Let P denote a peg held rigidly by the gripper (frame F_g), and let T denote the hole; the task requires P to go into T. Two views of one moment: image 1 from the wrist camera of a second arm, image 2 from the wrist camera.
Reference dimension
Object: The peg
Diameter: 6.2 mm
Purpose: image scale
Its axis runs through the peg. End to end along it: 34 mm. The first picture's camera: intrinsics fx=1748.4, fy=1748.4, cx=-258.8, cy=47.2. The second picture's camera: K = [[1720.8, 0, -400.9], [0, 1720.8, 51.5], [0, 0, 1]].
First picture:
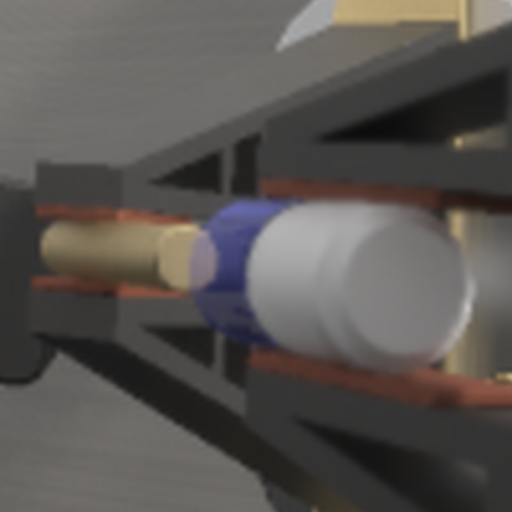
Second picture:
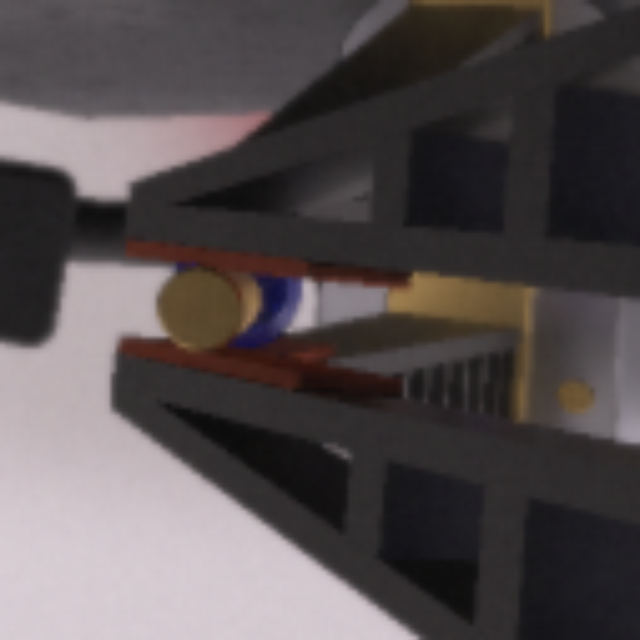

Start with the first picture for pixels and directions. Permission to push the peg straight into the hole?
Yes. It's lined up and straight, so slide it straight in.
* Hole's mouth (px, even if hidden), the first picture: x=256, y=272
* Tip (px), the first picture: x=187, y=259
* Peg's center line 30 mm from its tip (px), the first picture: x=78, y=249
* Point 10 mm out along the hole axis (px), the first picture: x=207, y=267
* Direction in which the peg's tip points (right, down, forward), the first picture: [0.14, -0.08, -0.99]
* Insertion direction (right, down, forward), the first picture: [0.14, -0.08, -0.99]
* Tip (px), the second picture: x=224, y=297
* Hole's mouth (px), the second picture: x=235, y=288
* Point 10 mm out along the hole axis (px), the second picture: x=230, y=291
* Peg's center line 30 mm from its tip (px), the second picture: x=202, y=307
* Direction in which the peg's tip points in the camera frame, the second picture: [0.39, 0.10, 0.92]
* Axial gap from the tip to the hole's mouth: 13.9 mm
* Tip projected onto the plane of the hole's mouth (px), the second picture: x=231, y=293
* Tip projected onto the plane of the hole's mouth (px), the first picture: x=252, y=266
